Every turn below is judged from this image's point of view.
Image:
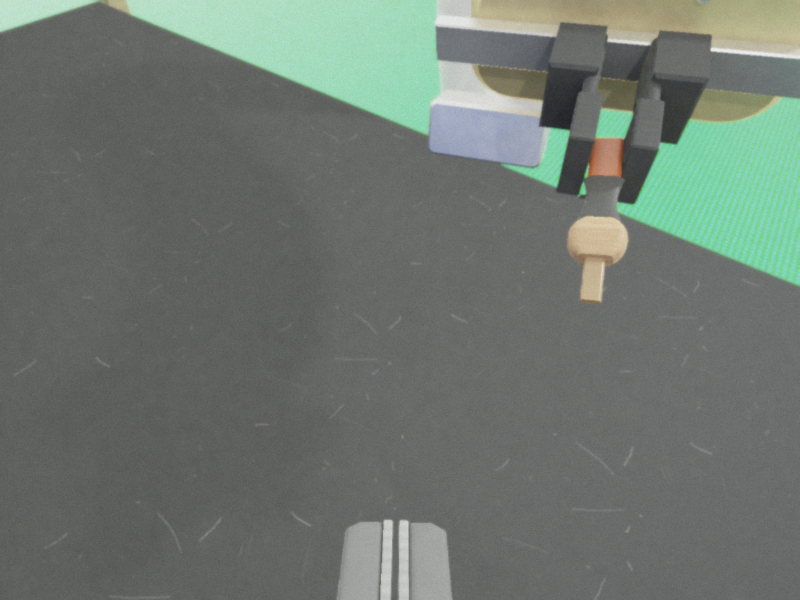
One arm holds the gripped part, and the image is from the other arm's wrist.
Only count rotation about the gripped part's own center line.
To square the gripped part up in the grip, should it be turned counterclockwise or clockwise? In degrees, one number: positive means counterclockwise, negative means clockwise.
-8
